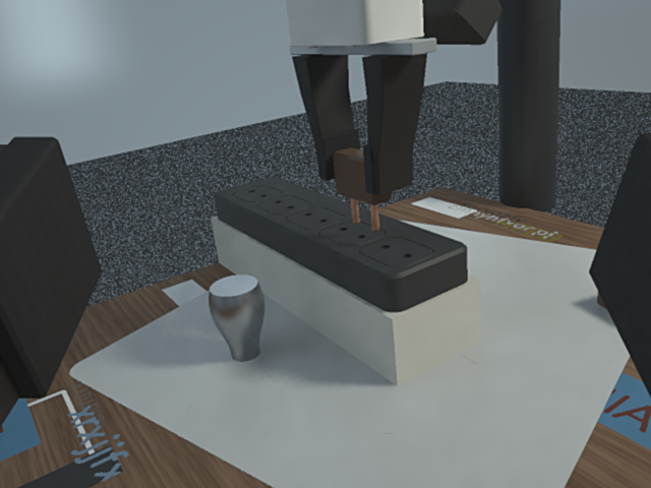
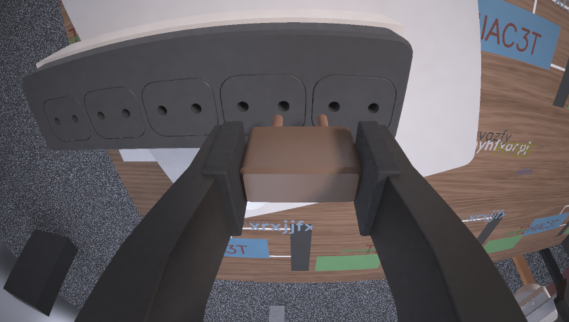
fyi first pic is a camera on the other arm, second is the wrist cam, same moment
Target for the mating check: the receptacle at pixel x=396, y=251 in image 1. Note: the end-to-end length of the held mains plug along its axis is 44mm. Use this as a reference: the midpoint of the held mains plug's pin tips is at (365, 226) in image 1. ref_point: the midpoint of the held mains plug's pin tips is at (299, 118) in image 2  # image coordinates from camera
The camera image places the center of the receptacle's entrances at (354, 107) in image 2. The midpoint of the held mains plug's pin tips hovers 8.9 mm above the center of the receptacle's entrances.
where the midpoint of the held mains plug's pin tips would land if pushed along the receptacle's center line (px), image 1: (366, 240)
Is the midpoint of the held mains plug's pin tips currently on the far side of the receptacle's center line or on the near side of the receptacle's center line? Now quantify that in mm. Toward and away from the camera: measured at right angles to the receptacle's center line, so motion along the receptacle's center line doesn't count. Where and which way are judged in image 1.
19.6 mm to the far side
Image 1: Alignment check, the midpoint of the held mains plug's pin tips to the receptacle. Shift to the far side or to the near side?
near side
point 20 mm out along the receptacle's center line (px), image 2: (363, 130)
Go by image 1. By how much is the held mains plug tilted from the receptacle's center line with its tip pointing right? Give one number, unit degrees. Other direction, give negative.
-0.5
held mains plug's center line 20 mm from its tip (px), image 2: (300, 144)
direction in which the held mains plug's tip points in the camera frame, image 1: [0.10, 0.93, 0.35]
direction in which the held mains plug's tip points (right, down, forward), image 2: [0.02, -0.62, 0.78]
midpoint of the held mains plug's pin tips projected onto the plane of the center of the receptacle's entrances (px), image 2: (299, 108)
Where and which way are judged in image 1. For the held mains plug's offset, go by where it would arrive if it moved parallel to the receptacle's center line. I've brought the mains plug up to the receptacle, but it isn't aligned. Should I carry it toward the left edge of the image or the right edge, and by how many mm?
The right edge, 16.3 mm
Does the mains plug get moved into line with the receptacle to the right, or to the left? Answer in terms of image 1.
right
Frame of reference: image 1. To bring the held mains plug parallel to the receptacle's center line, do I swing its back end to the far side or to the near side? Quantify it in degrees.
0.5° to the near side
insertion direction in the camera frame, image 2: [0.02, -0.63, 0.77]
